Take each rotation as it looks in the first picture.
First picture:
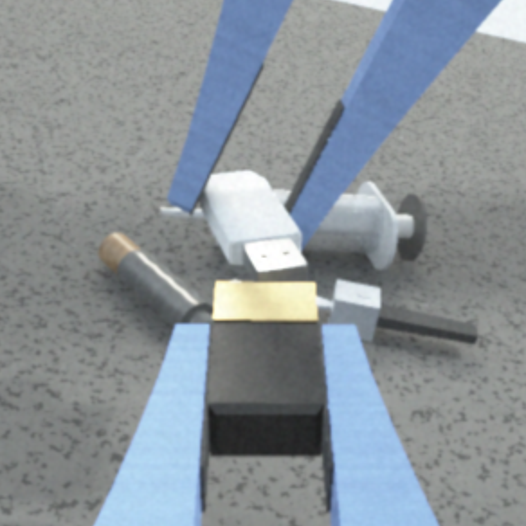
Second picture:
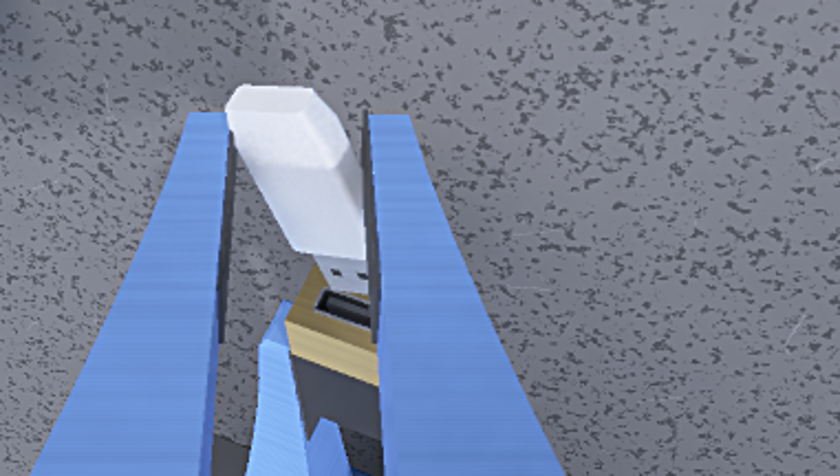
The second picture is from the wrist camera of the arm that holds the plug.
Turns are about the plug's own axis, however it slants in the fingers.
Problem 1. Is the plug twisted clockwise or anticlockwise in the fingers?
anticlockwise
